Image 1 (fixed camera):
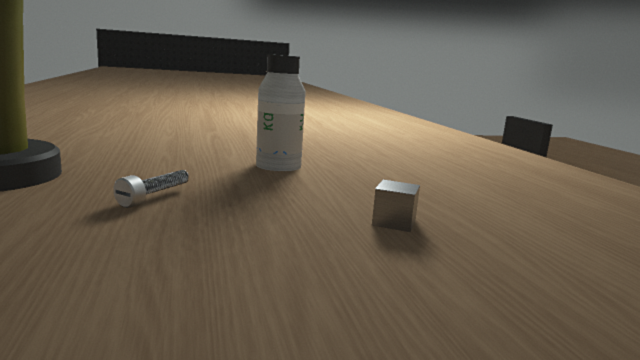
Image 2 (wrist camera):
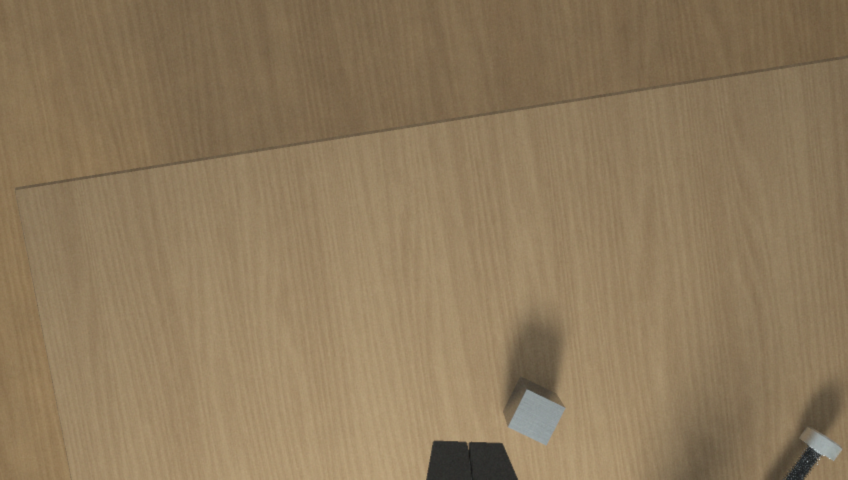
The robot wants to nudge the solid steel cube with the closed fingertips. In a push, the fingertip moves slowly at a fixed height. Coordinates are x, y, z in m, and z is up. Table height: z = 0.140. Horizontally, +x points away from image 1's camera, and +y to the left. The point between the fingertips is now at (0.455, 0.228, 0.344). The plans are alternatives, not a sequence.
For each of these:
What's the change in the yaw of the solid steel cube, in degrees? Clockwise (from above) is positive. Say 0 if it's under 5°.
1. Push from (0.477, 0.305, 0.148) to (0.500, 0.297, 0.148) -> 32
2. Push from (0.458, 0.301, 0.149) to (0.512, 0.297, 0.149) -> 62
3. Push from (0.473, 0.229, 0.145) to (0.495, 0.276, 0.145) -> 30
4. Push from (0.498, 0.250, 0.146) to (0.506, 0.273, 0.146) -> -25
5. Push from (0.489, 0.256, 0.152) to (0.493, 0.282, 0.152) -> 47
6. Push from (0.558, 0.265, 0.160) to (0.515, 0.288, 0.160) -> -26
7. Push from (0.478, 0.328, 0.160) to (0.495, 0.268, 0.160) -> -25
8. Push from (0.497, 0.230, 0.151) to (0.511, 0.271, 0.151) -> -28
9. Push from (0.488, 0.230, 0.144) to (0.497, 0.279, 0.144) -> 19
